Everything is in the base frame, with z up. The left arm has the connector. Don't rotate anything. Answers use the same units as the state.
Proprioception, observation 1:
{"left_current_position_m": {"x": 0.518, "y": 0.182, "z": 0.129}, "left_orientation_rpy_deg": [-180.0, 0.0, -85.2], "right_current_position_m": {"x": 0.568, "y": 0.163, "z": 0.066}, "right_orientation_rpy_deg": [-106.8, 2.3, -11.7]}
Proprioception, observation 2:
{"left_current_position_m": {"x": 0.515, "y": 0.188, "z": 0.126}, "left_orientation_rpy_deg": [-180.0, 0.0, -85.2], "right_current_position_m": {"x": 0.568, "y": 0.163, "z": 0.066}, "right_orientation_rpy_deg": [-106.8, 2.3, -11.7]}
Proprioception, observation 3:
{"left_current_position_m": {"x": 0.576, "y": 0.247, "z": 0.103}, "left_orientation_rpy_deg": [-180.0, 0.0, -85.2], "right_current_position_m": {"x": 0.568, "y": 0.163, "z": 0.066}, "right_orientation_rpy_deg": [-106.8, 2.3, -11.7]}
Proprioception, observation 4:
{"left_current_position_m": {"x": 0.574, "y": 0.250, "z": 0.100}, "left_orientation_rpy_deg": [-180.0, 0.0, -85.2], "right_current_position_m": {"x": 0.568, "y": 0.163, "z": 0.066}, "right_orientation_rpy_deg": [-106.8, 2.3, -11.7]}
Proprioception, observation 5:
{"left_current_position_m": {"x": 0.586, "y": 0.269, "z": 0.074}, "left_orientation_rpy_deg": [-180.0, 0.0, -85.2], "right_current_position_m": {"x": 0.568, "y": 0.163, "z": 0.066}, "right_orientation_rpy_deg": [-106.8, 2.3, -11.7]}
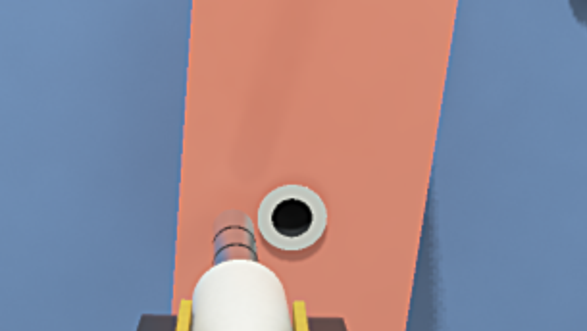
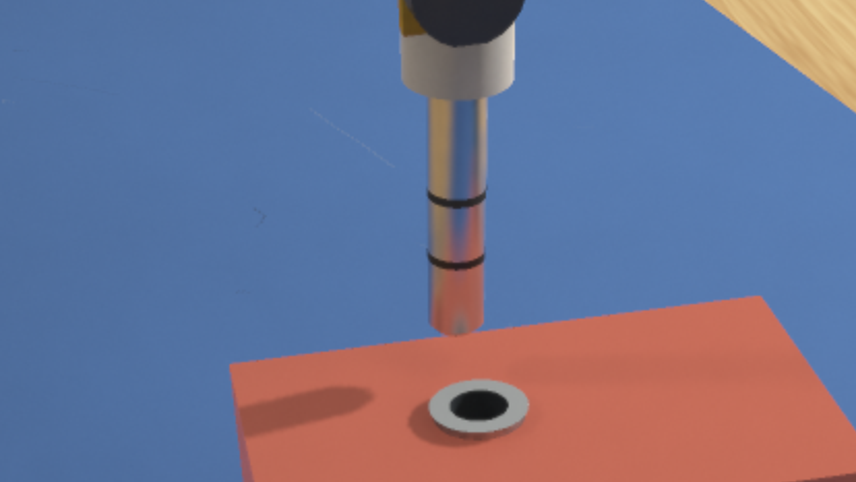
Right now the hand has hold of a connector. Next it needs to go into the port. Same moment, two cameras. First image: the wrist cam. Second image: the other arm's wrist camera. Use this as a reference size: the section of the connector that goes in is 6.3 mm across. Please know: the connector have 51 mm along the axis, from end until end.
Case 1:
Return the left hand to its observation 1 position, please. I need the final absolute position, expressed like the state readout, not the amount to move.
{"x": 0.518, "y": 0.182, "z": 0.129}

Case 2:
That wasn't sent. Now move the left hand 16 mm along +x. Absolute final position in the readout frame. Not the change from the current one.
{"x": 0.602, "y": 0.269, "z": 0.074}
